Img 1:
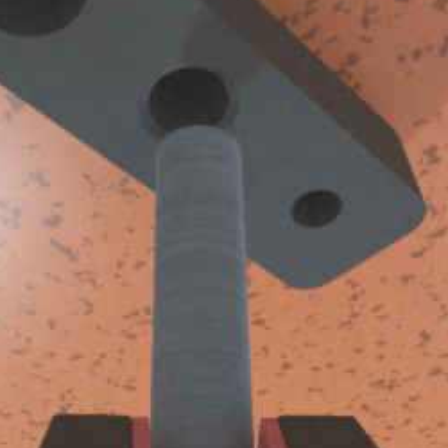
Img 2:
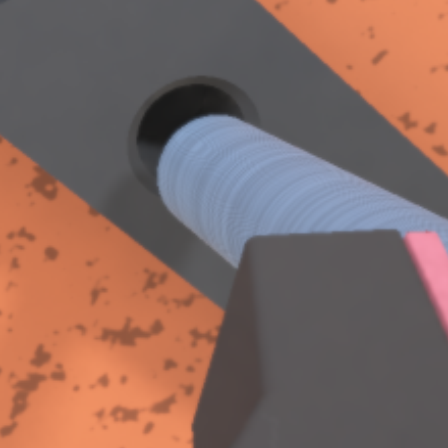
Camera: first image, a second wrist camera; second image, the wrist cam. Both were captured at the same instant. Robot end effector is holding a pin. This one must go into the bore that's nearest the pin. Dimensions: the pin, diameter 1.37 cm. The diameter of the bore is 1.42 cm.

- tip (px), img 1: (198, 154)
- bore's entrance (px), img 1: (189, 108)
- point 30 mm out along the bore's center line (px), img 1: (201, 228)
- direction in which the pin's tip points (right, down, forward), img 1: [0.05, -0.86, 0.51]
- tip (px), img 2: (214, 173)
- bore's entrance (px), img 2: (194, 140)
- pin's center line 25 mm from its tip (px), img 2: (302, 230)
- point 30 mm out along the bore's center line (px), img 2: (273, 252)
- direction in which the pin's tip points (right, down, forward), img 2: [-0.11, -0.18, 0.98]
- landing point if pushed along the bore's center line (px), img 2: (188, 135)
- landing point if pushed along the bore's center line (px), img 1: (193, 111)
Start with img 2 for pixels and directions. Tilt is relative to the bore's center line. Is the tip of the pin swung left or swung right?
It's swung left.
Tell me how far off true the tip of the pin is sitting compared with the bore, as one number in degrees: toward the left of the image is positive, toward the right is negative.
2°
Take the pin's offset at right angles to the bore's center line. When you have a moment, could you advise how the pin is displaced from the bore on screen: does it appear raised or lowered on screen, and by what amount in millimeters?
Raised, 0.8 mm
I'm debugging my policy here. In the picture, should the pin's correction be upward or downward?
Downward
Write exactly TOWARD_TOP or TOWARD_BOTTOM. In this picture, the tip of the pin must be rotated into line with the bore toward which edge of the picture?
TOWARD_TOP
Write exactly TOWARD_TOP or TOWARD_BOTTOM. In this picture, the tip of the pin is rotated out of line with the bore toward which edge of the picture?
TOWARD_BOTTOM
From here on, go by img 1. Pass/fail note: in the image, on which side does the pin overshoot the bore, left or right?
Right
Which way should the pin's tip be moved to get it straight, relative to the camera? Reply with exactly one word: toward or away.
away
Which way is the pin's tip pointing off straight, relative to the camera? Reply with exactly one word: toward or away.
toward
